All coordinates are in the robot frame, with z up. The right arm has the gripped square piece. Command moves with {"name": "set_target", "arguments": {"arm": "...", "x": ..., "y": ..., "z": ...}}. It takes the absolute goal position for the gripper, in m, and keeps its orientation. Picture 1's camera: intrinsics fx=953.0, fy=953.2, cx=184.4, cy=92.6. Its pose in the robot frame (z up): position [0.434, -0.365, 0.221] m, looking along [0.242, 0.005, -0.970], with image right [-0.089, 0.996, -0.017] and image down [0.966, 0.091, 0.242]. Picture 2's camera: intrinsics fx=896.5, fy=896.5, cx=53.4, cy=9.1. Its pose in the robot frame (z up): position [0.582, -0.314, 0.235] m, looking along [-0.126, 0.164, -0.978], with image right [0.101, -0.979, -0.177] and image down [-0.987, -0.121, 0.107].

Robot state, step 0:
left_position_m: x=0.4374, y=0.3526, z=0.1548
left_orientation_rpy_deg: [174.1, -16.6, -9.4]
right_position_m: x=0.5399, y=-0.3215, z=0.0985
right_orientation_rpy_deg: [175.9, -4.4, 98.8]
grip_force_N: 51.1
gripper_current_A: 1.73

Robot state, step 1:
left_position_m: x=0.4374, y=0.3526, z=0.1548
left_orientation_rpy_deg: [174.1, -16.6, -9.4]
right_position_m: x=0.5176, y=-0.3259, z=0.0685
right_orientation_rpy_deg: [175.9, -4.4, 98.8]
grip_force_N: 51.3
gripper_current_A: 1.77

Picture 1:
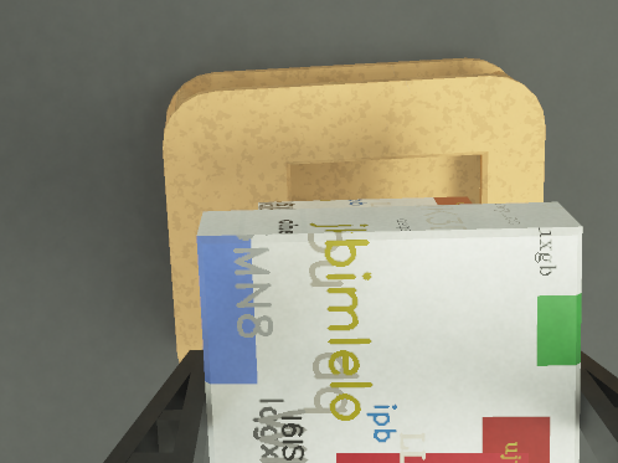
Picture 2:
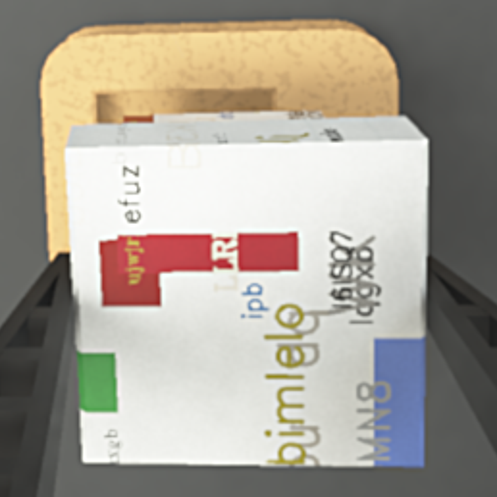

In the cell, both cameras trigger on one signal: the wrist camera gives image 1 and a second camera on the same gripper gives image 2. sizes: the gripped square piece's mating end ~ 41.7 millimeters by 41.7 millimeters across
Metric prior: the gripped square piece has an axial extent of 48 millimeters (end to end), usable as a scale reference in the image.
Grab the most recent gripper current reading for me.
1.77 A
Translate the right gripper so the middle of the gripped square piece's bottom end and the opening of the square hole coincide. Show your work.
Now at x=0.5176, y=-0.3259, z=0.0685
Move by x=-0.0020, y=0.0086, z=-0.0203
x: 0.5176 - 0.0020 = 0.5156
y: -0.3259 + 0.0086 = -0.3173
z: 0.0685 - 0.0203 = 0.0482
So: {"name": "set_target", "arguments": {"arm": "right", "x": 0.5156, "y": -0.3173, "z": 0.0482}}
